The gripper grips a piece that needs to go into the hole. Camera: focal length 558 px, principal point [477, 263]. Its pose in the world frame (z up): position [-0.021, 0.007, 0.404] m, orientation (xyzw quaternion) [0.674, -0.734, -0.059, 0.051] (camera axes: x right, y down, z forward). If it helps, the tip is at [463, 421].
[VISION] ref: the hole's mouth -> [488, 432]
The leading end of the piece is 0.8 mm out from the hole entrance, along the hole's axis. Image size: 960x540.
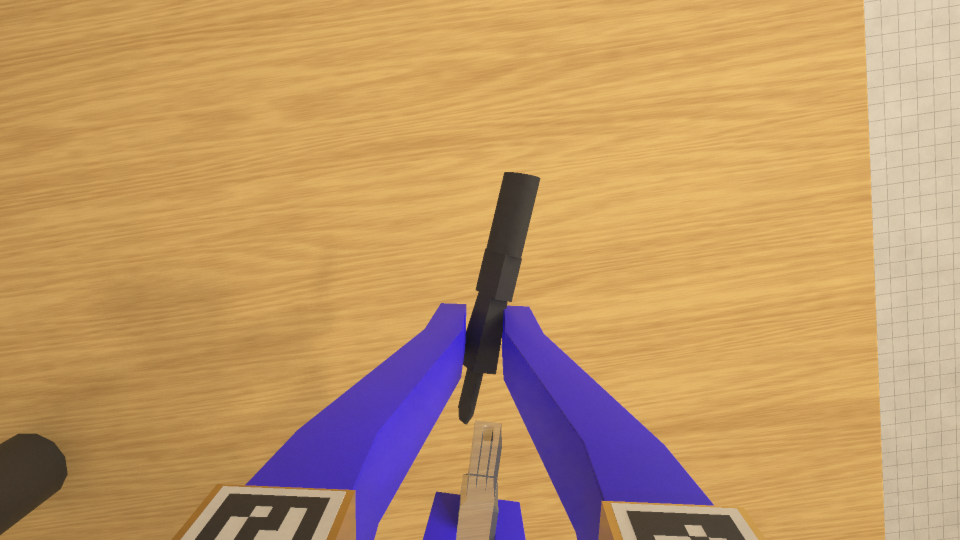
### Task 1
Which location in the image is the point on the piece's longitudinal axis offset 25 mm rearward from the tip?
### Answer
[482, 340]
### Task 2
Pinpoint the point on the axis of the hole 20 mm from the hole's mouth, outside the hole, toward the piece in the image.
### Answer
[497, 368]
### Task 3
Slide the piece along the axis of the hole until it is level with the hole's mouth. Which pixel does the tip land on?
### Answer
[462, 423]
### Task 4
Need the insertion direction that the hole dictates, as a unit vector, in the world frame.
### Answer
[-0.98, 0.21, -0.05]
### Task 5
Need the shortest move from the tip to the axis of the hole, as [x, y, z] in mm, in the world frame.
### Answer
[-1.7, -7.3, 3.5]
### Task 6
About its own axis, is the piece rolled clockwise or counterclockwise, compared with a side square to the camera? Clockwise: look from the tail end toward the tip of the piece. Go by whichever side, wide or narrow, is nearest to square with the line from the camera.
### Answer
counterclockwise
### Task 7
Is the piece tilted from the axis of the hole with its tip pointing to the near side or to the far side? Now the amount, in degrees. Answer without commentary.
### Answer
8.0° to the near side
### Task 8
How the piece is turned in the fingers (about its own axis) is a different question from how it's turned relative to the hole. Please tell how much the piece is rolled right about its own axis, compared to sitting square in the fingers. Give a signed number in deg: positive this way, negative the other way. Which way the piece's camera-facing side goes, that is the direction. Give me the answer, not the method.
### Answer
+28.3
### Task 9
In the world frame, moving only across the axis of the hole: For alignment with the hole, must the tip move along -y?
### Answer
yes
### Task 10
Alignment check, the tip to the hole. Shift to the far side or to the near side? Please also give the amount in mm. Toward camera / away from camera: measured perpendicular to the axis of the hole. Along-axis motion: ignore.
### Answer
3.1 mm to the near side
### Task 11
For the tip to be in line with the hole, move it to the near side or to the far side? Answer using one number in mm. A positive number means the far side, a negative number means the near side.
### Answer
-3.1
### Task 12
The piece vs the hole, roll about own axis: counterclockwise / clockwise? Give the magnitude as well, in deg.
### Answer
27.2° counterclockwise
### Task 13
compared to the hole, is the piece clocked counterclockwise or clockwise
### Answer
counterclockwise
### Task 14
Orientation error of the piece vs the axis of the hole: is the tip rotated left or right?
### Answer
left
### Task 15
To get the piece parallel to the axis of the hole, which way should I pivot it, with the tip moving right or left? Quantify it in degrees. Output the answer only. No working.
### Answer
5.7° right
